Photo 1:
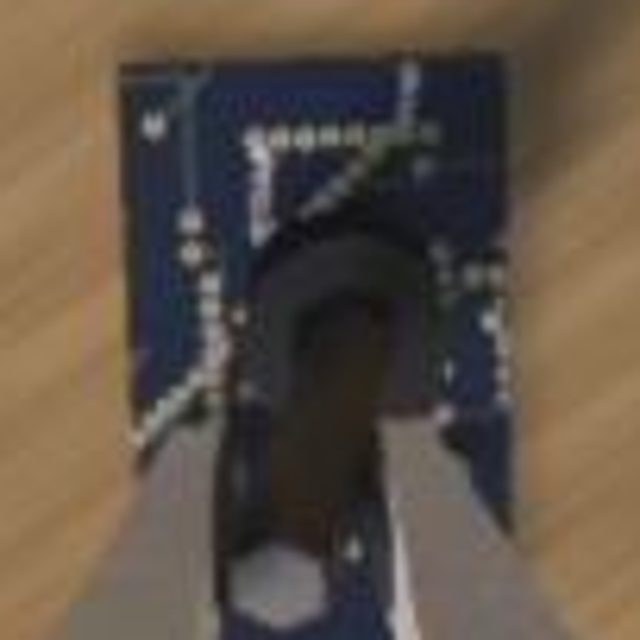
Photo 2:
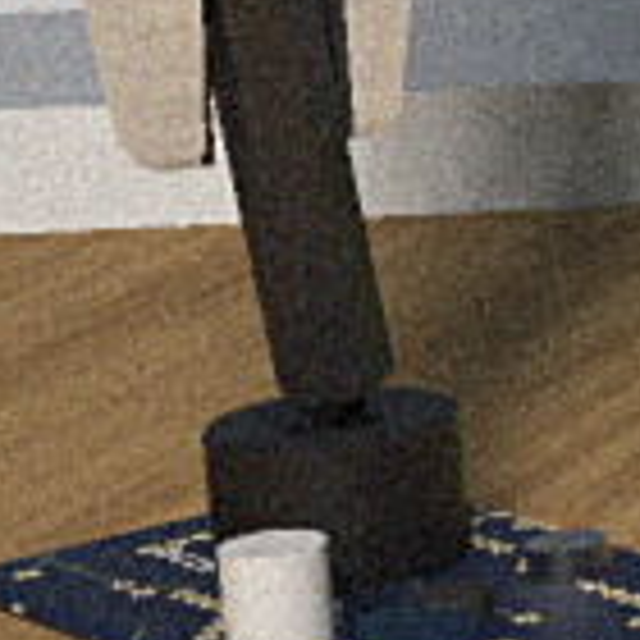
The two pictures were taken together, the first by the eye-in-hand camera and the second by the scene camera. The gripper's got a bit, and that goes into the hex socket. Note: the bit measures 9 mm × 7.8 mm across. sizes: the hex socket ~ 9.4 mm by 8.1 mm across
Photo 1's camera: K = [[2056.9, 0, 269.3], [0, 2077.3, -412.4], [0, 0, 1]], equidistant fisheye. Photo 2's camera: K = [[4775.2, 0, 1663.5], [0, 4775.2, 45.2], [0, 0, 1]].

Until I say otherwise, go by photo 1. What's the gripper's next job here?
Tilt the bit's back end 12 degrees to the right and 7 degrees nearer to the camera, pivoting on its leading end. Shift the bit 1 mm to the left. Then slide it straight in.
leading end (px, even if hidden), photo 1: (357, 349)
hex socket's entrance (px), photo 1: (347, 340)
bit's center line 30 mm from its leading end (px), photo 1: (300, 518)
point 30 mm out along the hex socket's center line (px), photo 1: (361, 460)
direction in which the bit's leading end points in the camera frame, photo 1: [0.19, -0.10, 0.98]
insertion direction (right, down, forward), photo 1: [0.00, 0.04, 1.00]
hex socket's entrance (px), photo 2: (330, 415)
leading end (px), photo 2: (338, 386)
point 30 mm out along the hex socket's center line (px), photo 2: (294, 38)
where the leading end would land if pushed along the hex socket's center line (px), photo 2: (341, 413)
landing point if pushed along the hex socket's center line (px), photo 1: (356, 341)
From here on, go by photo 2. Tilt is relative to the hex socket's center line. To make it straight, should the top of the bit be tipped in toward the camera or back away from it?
It should be tipped 12 degrees back away from the camera.
